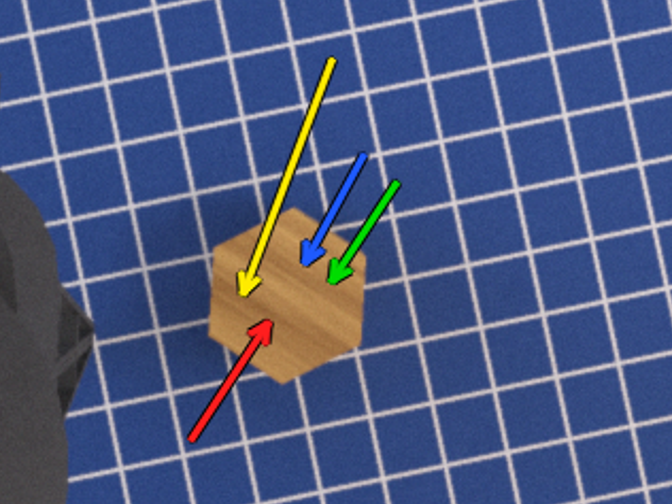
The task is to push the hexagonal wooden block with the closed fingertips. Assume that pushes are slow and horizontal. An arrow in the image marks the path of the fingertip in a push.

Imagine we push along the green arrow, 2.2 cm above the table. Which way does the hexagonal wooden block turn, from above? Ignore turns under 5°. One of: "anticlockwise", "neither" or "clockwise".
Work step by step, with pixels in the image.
The push goes from (396, 183) to (332, 280).
In the image, it goes mostly down.
The center of mass is at (288, 291).
The push's line passes right of the center of mass.
Pushing down, right of the center of mass, turns it clockwise.
Answer: clockwise
